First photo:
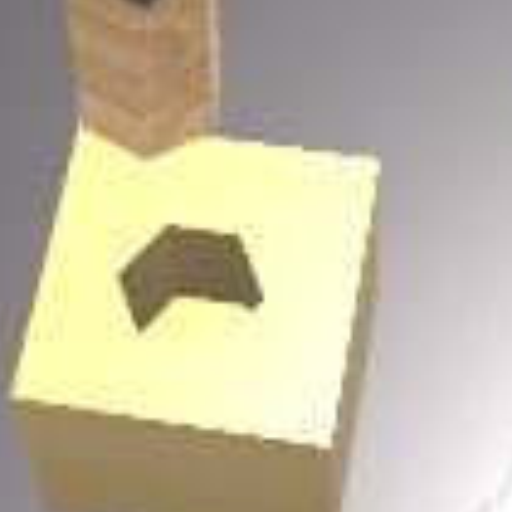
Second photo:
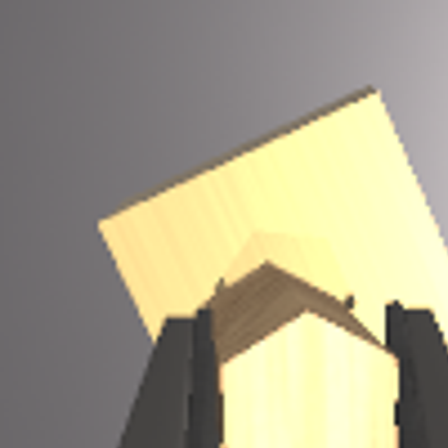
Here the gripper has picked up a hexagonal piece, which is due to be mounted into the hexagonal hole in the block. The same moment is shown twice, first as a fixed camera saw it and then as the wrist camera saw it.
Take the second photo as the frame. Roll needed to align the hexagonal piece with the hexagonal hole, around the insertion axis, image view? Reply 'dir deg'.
ccw 23
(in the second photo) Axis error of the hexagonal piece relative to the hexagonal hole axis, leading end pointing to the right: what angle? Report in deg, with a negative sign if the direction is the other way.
-5
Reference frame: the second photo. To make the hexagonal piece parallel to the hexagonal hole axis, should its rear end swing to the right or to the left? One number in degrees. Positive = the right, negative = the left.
-5
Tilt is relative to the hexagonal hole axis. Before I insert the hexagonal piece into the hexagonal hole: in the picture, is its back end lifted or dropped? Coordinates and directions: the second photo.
Lifted
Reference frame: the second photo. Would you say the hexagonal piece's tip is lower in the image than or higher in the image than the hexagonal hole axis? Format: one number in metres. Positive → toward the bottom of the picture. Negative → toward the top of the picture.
-0.0012
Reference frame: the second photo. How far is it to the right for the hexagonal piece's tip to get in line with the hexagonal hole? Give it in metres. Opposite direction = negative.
+0.0007
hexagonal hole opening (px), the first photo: (190, 286)
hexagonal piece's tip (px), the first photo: (151, 99)
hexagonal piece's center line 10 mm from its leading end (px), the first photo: (146, 36)
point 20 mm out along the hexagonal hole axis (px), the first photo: (179, 199)
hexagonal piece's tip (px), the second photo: (270, 337)
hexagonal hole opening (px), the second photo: (284, 297)
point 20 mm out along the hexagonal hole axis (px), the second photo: (281, 321)
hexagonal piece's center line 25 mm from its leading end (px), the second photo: (287, 369)
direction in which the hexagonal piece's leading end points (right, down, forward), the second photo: [-0.06, -0.23, 0.97]
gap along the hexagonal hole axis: 0.0401 m
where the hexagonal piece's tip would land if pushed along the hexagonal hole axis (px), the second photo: (279, 286)
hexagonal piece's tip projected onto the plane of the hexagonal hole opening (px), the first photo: (178, 285)
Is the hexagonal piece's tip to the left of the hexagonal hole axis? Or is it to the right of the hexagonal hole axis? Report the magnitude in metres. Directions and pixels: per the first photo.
0.0014 m left
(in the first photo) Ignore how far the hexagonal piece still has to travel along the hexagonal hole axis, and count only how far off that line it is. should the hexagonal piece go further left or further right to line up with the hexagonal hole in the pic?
further right
